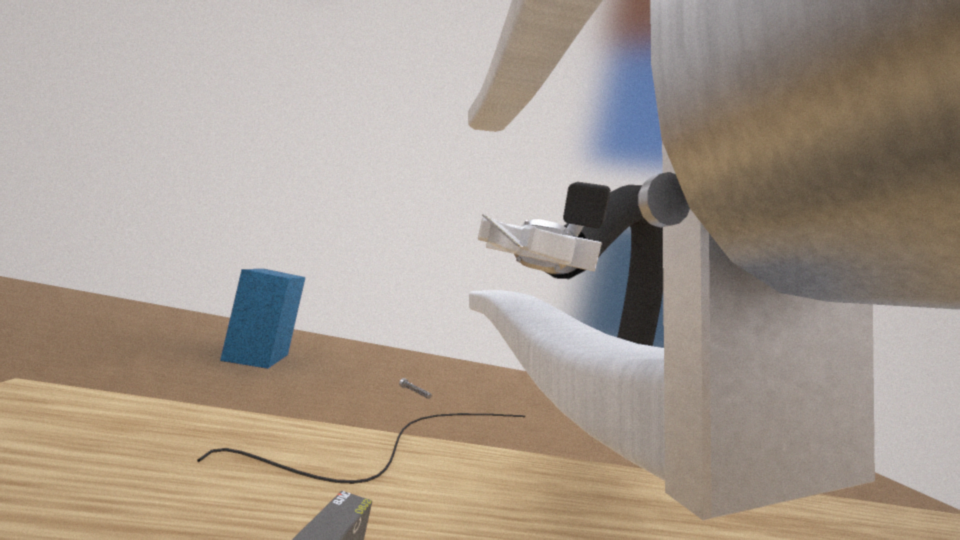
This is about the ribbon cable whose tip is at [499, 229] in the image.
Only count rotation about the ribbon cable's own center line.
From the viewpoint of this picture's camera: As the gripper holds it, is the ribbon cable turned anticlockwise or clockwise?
Clockwise
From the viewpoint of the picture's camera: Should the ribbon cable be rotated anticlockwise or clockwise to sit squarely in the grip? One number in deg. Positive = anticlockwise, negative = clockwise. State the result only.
28.7
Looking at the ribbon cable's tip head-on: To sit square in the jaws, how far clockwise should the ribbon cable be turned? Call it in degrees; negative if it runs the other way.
-28.7
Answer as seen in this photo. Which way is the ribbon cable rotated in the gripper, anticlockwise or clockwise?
Clockwise
